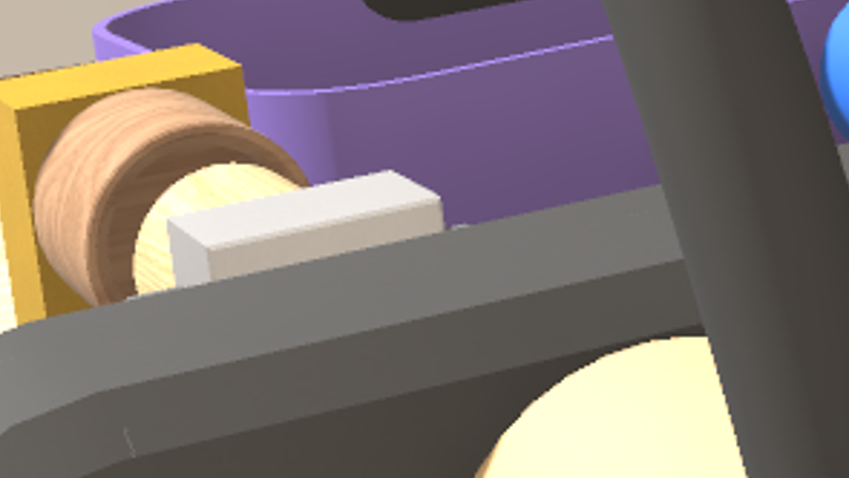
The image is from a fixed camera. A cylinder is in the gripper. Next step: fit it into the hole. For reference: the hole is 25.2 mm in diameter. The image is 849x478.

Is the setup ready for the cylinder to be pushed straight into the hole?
Yes. It's lined up and straight, so guide it straight in.
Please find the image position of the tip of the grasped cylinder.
(229, 258)
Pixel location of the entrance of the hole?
(205, 241)
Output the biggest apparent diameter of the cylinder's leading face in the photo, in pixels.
196
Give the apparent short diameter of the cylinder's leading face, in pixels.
182
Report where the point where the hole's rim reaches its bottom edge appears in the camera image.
(206, 335)
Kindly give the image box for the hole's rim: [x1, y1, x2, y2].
[111, 148, 297, 335]
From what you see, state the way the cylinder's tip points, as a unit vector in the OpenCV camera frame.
[-0.40, -0.07, 0.91]
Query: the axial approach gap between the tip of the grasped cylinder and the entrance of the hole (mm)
12.6
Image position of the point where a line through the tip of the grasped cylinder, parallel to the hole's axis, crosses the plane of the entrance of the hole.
(205, 241)
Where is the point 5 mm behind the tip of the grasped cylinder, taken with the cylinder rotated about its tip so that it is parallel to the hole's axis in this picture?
(239, 265)
